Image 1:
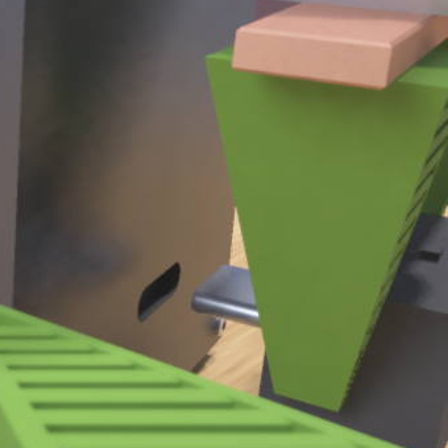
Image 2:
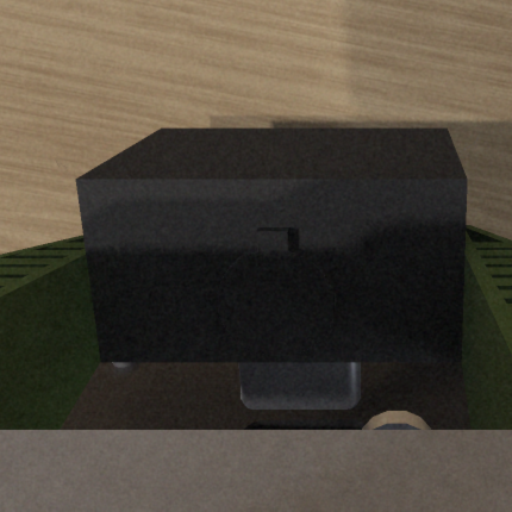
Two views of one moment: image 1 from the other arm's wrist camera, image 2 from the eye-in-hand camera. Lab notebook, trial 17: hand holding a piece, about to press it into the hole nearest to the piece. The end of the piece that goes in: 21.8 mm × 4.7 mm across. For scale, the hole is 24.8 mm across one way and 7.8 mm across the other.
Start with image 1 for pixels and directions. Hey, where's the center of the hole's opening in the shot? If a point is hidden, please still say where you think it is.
[159, 291]
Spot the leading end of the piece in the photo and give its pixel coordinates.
[208, 286]
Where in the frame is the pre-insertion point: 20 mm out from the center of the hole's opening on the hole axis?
[255, 313]
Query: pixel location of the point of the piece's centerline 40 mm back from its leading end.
[422, 338]
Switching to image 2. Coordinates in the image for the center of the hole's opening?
[305, 433]
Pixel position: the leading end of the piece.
[301, 401]
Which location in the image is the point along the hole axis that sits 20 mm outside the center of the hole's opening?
[301, 342]
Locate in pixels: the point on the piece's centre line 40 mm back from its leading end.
[292, 193]
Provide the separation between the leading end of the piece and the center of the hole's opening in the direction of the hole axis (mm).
10.1 mm
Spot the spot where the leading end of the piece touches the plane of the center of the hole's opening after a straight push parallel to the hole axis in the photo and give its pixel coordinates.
[303, 447]
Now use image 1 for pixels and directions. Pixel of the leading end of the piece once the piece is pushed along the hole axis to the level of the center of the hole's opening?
[160, 275]
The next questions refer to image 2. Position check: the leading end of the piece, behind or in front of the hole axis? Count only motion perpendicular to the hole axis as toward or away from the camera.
in front
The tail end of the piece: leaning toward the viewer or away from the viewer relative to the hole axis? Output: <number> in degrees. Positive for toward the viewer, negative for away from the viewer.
-1.1
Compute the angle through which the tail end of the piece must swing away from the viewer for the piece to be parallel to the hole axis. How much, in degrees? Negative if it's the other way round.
-1.1
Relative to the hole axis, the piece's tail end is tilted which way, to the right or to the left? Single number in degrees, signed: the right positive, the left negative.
0.2
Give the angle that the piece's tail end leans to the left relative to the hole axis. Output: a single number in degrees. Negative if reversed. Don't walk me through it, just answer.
-0.2
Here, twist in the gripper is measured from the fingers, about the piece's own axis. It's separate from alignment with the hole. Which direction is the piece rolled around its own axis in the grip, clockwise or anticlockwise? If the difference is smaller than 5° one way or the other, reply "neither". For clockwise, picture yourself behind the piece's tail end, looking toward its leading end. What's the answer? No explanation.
neither
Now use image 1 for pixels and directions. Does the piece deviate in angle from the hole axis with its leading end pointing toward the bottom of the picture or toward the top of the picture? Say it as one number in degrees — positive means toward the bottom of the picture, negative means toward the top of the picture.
-1.1
